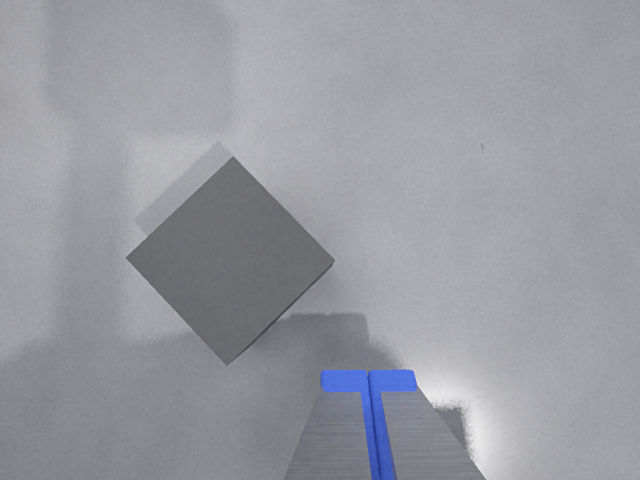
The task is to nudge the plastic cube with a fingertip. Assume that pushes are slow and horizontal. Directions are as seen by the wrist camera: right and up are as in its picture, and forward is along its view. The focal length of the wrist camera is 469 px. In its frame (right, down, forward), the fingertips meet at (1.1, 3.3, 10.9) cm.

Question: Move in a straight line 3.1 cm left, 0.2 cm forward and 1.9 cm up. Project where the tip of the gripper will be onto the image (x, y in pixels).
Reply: (236, 296)

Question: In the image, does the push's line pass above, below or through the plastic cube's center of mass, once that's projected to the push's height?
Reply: Below it

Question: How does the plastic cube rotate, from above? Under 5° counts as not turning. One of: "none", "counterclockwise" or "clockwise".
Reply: clockwise

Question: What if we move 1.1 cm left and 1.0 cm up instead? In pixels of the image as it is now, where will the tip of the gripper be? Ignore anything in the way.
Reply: (321, 337)

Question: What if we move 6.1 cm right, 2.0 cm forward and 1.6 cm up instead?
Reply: (580, 303)

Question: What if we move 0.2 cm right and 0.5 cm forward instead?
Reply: (372, 374)

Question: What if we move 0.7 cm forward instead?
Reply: (363, 372)

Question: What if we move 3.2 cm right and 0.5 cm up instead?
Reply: (503, 358)

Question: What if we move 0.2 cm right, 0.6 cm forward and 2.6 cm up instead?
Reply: (372, 269)

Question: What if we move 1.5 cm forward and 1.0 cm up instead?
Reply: (361, 325)
